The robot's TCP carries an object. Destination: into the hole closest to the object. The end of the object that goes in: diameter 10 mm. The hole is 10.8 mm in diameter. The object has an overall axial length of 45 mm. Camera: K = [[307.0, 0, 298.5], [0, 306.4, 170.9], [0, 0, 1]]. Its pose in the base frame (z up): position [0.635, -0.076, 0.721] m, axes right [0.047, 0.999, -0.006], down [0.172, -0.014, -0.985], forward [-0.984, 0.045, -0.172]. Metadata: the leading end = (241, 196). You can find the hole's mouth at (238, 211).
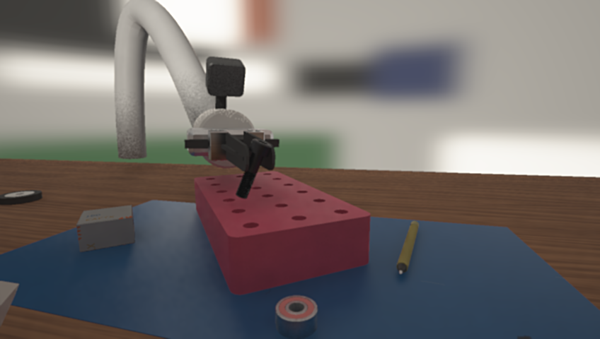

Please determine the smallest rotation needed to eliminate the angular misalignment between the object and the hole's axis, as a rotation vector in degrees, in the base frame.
[23, -2, 0]
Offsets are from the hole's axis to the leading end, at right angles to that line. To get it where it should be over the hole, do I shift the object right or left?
left
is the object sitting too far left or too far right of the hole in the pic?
too far right
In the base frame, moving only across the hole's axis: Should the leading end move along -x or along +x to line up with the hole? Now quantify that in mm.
Unclear from this view: somewhere between 2.0 mm +x and 12.0 mm +x. I'd look again from closer, or from another side.
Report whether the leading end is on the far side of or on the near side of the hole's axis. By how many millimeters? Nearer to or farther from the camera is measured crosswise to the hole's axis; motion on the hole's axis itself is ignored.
Unclear from this view: probably between 5.0 mm to the near side and 7.0 mm to the far side. A closer look or another angle would help.
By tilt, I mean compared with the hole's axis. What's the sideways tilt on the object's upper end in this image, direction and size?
Right, 22°
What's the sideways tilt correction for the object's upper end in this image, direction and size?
Left, 22°
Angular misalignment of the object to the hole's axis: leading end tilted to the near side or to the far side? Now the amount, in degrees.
6° to the far side
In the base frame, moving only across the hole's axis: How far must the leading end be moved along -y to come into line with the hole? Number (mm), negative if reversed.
1.9
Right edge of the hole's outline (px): (245, 210)
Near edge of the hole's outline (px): (238, 213)
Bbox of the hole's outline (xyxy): [231, 208, 245, 213]
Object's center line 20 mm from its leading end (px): (250, 172)
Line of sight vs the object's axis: 71°
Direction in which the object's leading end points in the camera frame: [-0.39, 0.90, 0.18]
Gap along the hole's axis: 10.6 mm
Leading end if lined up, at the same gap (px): (238, 197)
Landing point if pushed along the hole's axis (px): (241, 209)
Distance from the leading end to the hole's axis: 4.7 mm
